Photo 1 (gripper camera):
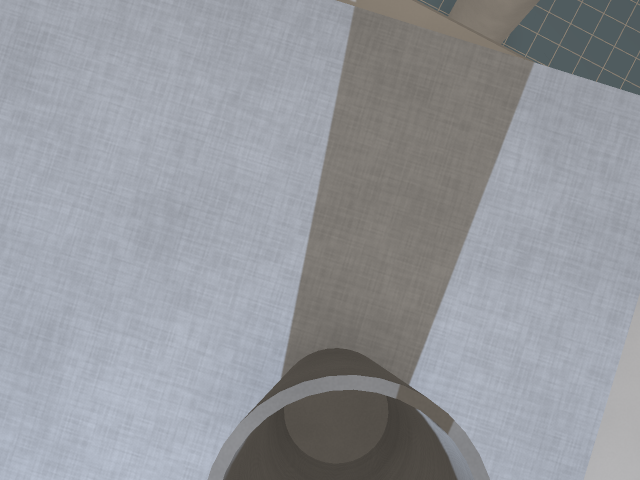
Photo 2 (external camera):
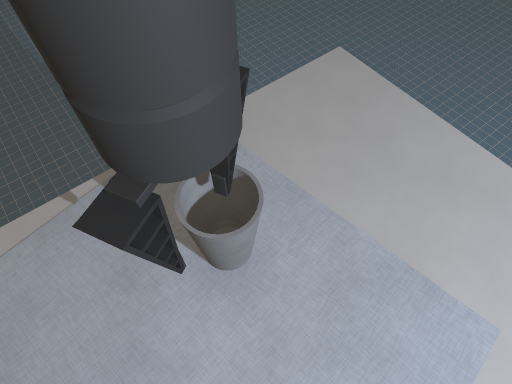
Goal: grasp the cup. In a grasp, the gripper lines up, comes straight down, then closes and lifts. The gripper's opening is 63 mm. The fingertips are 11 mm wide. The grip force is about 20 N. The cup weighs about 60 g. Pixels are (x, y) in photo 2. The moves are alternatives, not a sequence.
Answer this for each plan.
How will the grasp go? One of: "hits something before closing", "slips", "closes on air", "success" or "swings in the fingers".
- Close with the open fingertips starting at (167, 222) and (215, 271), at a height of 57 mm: slips
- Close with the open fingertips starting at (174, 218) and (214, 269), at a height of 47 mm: slips
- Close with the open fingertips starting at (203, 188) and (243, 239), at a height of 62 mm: hits something before closing
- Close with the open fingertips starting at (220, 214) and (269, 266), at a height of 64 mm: success
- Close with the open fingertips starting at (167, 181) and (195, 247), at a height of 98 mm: closes on air
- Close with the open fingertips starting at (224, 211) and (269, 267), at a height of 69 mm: success
